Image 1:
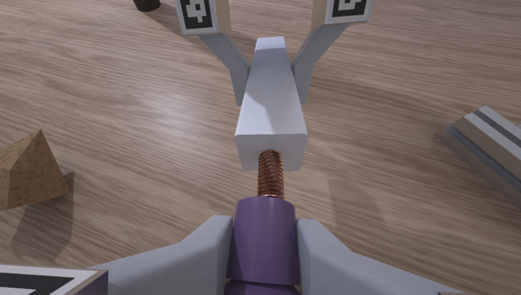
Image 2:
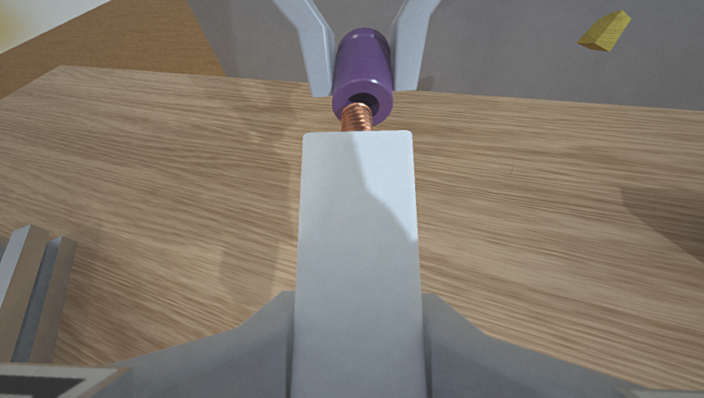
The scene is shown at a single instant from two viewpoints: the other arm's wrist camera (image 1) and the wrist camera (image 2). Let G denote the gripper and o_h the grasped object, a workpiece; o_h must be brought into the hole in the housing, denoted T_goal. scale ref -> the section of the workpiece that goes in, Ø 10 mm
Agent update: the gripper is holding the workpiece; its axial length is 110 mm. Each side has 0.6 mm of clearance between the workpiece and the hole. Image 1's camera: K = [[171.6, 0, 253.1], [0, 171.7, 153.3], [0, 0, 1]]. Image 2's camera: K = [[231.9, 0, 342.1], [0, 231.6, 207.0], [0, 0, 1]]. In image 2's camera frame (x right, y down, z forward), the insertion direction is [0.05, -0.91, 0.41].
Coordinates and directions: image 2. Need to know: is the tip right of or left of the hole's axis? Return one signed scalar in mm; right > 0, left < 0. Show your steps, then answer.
Tip at (356, 114), hole at (362, 107)
Gap along the axis ≈ 2.2 mm
Pushed straight in, it lands at (356, 109)
Its miss has a component of 5.4 px left
Scale that way ≈ 3.07 px/mm
Offset = 5.4 / 3.07 = 1.8 mm
Answer: -1.8
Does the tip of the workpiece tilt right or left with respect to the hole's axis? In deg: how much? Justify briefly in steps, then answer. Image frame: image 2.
Tip at (356, 114)
50 mm back along its center line: (357, 272)
If it were straight, that would be at (352, 271)
The difference has a component of 5.0 px right
At about 4.26 px/mm, that's 5.0 / 4.26 = 1.2 mm
Its tail end leans asin(1.2 / 50) = 1° that way, so its tip points left
Answer: left, 1°
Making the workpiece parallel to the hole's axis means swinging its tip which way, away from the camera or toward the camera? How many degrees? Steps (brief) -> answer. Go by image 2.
Tip at (356, 114)
50 mm back along its center line: (357, 272)
If it were straight, that would be at (352, 271)
The difference has a component of 0.0 px away from the camera
At about 0.69 px/mm, that's 0.0 / 0.69 = 0.0 mm
Its tail end leans asin(0.0 / 50) = 0° that way
Answer: 0°
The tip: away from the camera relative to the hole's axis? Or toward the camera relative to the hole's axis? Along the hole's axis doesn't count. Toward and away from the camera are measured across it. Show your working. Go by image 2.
Image 2: tip at (356, 114), hole at (362, 107)
Image 1: tip at (270, 201), hole at (265, 206)
Let g be the gap along the axis, d the offset away from image 2's camera, and s the offset to the right in image 2
s ≈ -1.8 mm
In image 2 it looks 2.0 mm out along the axis: 0.67 g + 0.74 d + 0.01 s = 2.0
In image 1 it looks 1.9 mm out along the axis: 0.95 g - 0.31 d - 0.02 s = 1.9
Solving: g = 2.2 mm, d = 0.7 mm
Answer: away
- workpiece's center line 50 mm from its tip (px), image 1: (270, 106)
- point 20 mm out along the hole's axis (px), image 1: (267, 157)
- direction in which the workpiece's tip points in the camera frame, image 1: [-0.06, 0.82, -0.57]
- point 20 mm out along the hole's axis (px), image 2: (361, 157)
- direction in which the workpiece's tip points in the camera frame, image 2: [0.02, -0.91, 0.41]
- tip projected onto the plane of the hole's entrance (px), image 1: (270, 207)
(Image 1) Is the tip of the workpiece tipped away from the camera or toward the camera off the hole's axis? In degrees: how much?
0°
